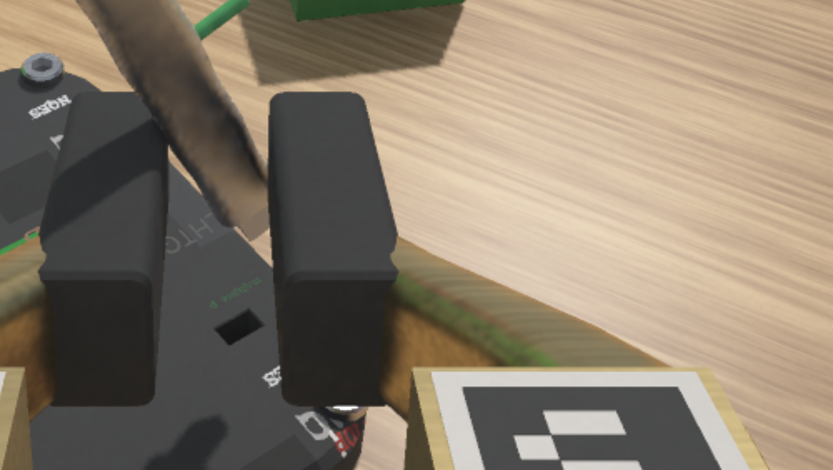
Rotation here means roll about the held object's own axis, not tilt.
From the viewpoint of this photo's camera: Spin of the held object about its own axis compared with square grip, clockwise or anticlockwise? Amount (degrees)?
anticlockwise, 33°
